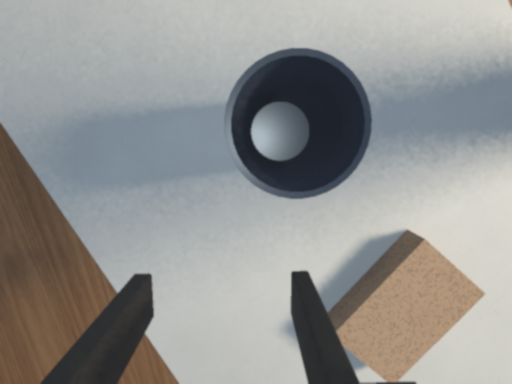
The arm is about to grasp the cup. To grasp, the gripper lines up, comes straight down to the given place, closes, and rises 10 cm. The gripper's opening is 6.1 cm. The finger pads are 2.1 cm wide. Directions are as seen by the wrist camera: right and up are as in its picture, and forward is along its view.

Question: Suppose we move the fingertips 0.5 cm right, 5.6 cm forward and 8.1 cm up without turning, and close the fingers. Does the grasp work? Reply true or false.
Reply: true

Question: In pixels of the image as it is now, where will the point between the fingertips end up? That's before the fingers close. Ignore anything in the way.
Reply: (239, 133)

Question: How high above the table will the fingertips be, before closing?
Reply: 5.6 cm
